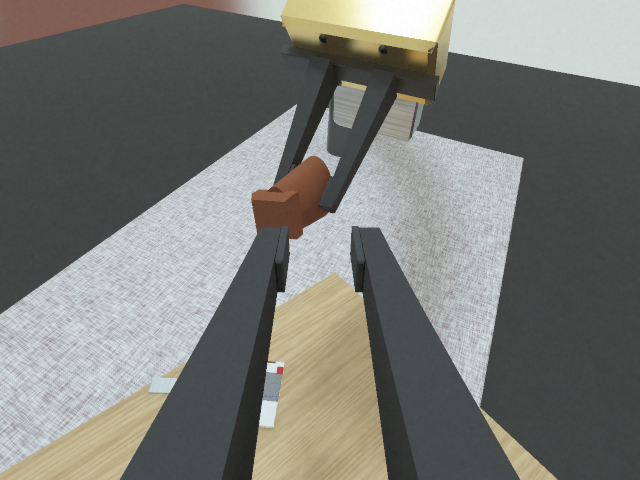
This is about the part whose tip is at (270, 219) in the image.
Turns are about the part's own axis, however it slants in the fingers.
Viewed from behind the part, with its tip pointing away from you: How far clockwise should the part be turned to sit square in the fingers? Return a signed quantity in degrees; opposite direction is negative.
-15
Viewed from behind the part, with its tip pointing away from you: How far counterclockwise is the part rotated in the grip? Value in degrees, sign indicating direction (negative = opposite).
-15
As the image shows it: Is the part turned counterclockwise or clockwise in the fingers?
counterclockwise
